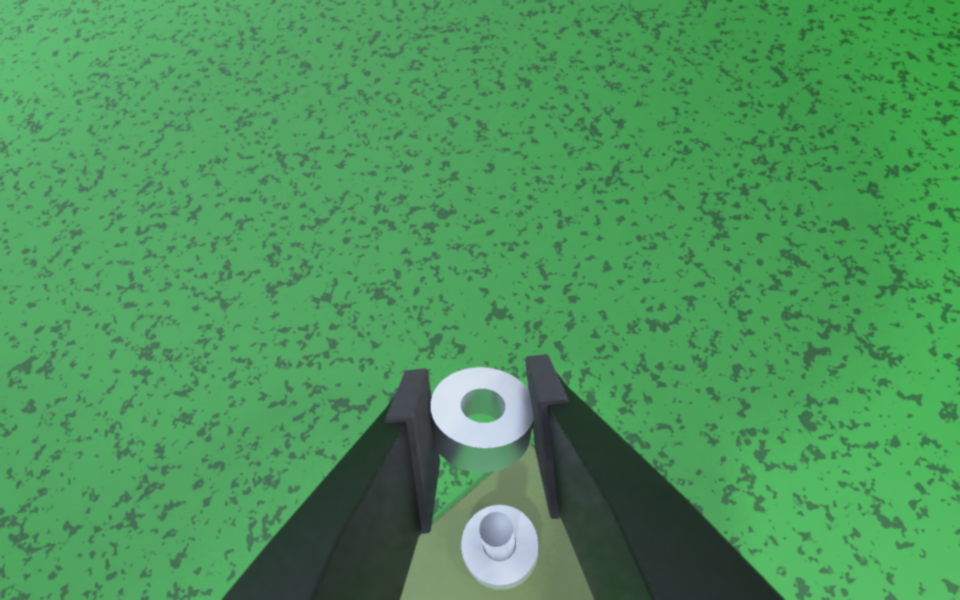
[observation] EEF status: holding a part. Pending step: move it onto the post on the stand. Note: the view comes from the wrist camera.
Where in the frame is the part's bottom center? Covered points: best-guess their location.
(480, 430)
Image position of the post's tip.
(496, 529)
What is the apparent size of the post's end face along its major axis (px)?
35
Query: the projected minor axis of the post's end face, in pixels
34
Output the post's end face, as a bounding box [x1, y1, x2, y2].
[479, 511, 513, 546]
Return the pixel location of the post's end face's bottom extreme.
(496, 546)
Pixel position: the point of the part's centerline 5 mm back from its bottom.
(481, 417)
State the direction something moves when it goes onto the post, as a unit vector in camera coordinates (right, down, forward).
[0.08, 0.53, 0.85]
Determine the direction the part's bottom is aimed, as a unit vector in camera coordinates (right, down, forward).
[-0.06, 0.76, 0.64]
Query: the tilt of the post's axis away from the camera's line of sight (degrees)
13
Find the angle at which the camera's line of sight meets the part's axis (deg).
39
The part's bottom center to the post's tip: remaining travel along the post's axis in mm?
Hard to tell from nearly end-on: about 29 to 50 mm. A look from the side would help.
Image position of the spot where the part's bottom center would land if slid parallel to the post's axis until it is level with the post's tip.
(492, 486)
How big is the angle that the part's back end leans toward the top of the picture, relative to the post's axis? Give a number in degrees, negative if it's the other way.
18
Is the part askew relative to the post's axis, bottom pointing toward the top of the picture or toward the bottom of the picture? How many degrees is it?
18° down
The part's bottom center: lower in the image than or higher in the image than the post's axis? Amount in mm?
12 mm higher
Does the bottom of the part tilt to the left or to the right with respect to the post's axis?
left
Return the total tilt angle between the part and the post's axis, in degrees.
19
